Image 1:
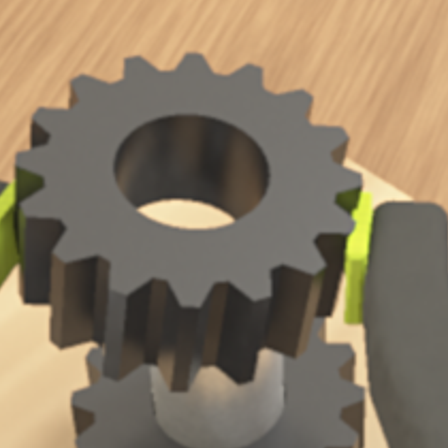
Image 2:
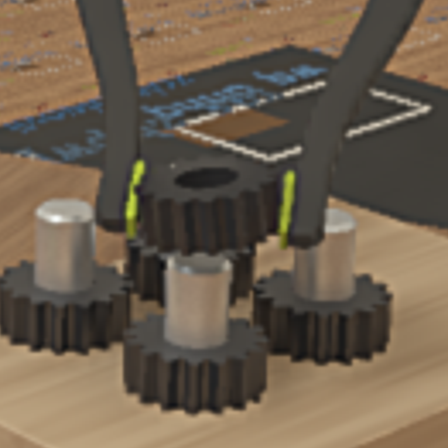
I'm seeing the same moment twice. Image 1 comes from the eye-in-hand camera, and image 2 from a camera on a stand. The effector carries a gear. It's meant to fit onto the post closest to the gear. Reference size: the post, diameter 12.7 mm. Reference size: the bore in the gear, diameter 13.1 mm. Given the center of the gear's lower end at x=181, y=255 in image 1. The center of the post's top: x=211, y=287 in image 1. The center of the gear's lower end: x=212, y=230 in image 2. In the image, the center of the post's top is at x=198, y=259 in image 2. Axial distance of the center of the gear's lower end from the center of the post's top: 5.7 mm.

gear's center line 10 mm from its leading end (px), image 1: x=191, y=178
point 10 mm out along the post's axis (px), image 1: x=206, y=212
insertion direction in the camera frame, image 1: [-0.03, 0.74, 0.67]
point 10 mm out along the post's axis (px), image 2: x=200, y=212
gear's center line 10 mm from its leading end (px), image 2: x=206, y=183
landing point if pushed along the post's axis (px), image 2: x=210, y=257
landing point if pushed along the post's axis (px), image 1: x=185, y=297
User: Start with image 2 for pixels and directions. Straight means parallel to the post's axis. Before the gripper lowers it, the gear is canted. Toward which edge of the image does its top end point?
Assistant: Left
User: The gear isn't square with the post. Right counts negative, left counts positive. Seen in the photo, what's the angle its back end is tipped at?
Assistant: 8°
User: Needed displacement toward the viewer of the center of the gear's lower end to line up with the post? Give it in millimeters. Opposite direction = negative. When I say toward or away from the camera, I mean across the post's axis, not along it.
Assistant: +1
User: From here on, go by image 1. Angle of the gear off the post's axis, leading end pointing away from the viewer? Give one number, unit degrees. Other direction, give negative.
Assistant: +1
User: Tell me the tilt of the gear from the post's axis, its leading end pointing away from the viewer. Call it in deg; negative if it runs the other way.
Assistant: +1
